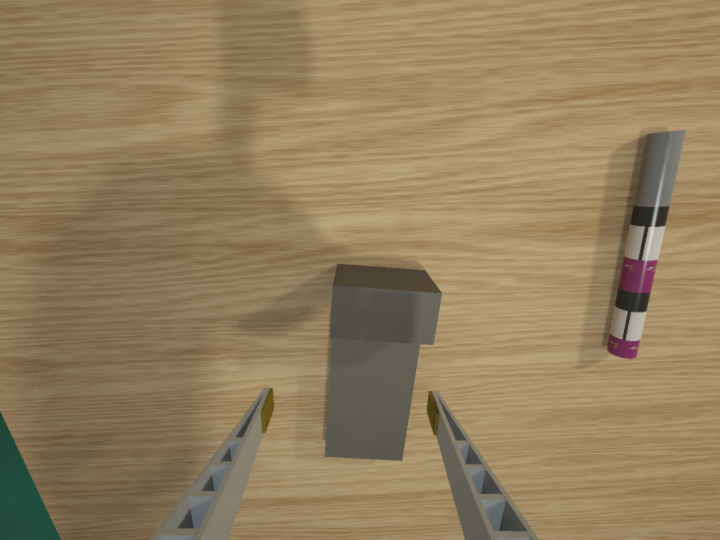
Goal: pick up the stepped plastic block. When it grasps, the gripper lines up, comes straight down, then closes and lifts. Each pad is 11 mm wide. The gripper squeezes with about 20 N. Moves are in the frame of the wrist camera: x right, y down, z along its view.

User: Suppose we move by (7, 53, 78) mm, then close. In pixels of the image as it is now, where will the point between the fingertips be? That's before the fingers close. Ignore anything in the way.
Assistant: (364, 428)

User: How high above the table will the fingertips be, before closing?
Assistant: 19 mm

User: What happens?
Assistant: The fingers miss it, and close on air.
